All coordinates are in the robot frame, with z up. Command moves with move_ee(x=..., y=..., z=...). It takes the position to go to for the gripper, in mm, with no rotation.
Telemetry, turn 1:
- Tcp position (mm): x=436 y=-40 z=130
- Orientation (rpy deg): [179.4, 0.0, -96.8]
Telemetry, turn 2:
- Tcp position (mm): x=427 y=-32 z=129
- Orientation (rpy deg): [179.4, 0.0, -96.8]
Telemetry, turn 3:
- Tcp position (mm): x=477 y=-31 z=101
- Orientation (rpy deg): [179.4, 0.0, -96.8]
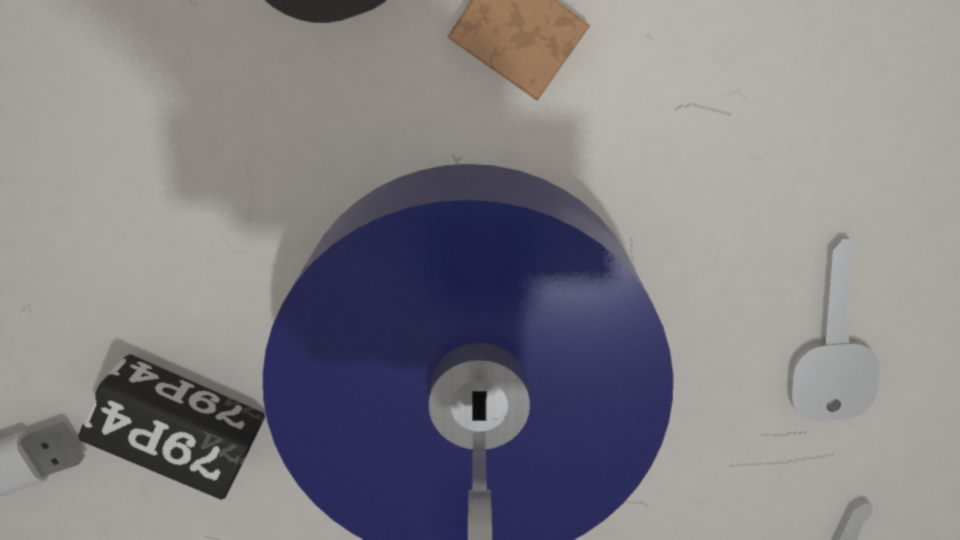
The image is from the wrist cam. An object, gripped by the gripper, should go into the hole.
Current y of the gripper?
-31
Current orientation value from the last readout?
[179.4, 0.0, -96.8]
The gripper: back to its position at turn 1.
move_ee(x=436, y=-40, z=130)
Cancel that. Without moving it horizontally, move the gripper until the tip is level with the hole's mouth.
move_ee(x=477, y=-31, z=89)
